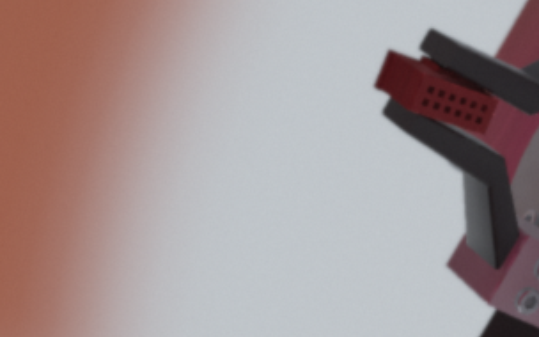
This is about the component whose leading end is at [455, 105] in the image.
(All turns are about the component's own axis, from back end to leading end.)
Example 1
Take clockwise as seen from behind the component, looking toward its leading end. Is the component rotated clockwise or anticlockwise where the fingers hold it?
clockwise
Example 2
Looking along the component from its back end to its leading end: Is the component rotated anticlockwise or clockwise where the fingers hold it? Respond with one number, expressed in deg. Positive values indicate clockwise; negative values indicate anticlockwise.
9
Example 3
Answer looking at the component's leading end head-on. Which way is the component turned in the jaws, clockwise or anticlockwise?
anticlockwise
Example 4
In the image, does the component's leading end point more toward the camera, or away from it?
toward
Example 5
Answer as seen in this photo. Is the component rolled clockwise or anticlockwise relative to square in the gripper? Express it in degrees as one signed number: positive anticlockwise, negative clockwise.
9
